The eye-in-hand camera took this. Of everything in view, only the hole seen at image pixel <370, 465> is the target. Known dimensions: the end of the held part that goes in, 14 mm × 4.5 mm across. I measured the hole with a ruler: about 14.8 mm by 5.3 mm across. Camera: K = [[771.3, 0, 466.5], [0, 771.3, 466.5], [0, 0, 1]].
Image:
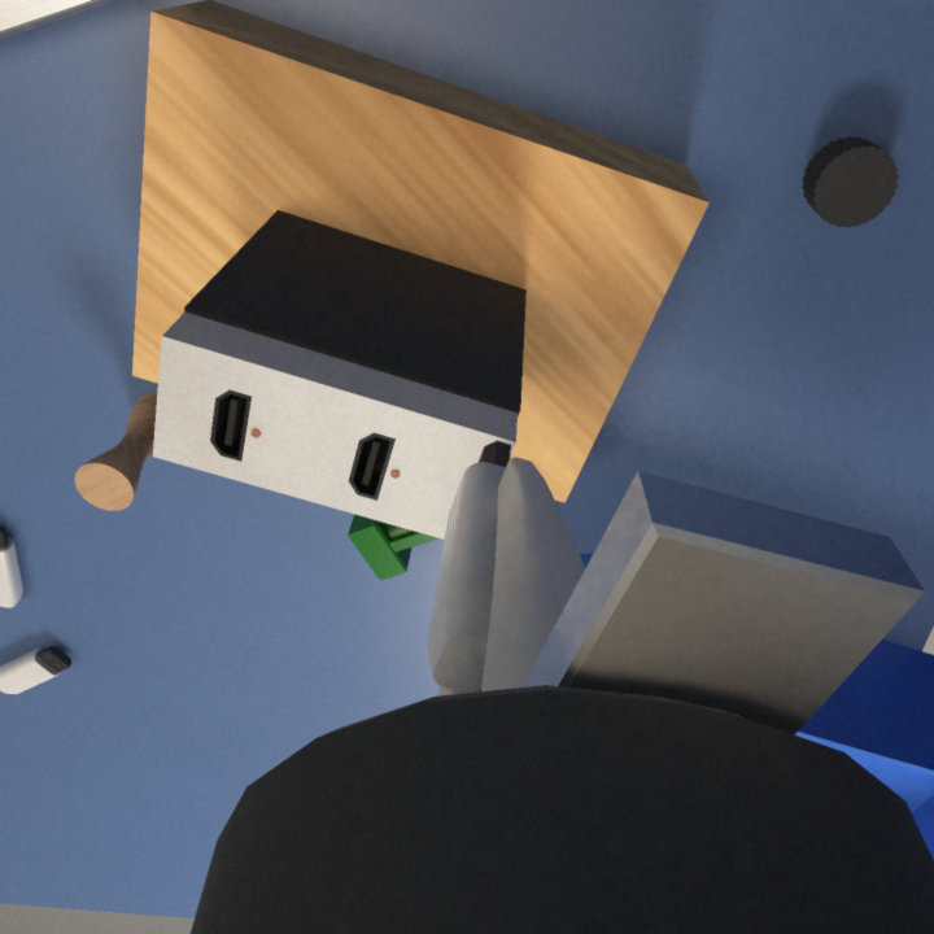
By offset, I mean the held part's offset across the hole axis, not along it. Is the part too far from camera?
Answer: No
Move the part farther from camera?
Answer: Yes
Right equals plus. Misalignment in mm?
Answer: 22.5 mm
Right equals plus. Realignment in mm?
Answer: -22.5 mm
